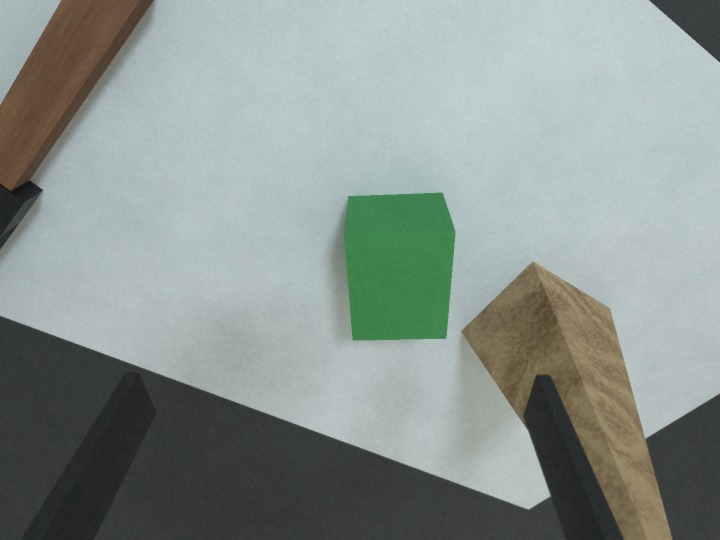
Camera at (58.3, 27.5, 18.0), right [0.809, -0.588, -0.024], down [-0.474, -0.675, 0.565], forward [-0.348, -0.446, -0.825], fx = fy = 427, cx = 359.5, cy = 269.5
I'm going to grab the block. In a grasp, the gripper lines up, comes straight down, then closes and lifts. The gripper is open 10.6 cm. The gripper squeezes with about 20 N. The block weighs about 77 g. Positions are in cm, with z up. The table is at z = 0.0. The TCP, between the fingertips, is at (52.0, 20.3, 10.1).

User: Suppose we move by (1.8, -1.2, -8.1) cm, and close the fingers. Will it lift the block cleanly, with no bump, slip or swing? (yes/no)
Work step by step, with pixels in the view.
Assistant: Open fingertips: (277, 242) and (522, 242)
Their height above the table: 2.0 cm
Way in: clear.
The fingers overlap it by 1.6 cm from their tips.
Width at the pads: 4.2 cm
Once gripped, the pads press on it head-on.
Weight: about 77 g
Center of mass: (397, 267), 1.4 cm horizontally from the middle of where it's gripped
The pads can hold that.
Answer: yes
